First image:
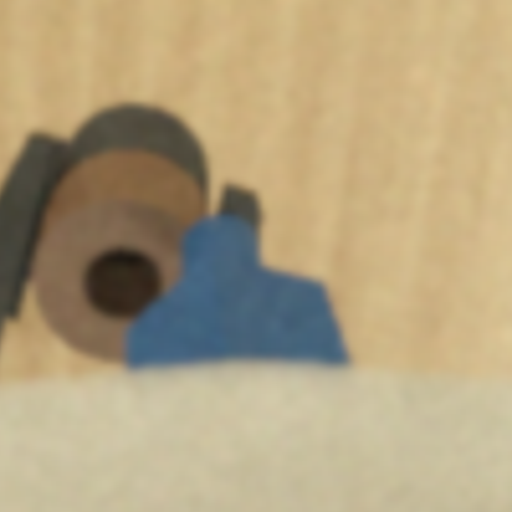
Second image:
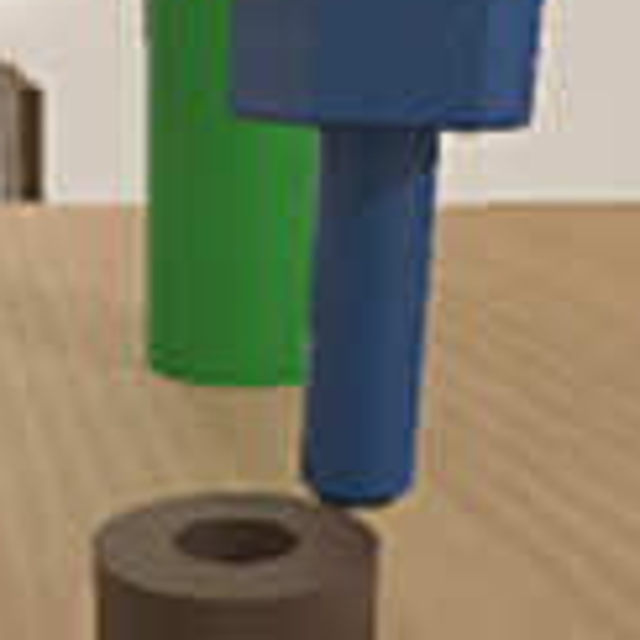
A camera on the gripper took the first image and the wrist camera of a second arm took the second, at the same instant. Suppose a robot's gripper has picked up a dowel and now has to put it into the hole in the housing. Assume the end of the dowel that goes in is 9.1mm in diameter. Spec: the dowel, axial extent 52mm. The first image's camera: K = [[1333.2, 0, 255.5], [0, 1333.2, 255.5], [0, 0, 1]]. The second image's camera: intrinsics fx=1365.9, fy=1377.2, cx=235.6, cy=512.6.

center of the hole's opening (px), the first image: x=122, y=284
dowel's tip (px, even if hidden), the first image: x=219, y=246
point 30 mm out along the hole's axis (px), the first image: x=108, y=413
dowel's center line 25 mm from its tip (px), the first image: x=235, y=338
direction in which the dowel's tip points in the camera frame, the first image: [-0.09, -0.37, 0.92]
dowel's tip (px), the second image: x=354, y=499
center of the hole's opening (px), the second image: x=236, y=540
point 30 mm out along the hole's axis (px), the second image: x=236, y=116
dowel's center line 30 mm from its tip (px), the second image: x=380, y=102
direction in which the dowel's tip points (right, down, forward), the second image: [-0.04, 0.95, 0.31]
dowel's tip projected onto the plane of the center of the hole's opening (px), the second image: x=354, y=502
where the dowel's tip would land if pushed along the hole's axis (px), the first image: x=219, y=245
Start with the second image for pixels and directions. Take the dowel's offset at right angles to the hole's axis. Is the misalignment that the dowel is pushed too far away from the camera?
Yes
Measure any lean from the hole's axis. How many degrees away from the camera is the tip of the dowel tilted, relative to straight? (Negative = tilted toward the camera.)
-2°
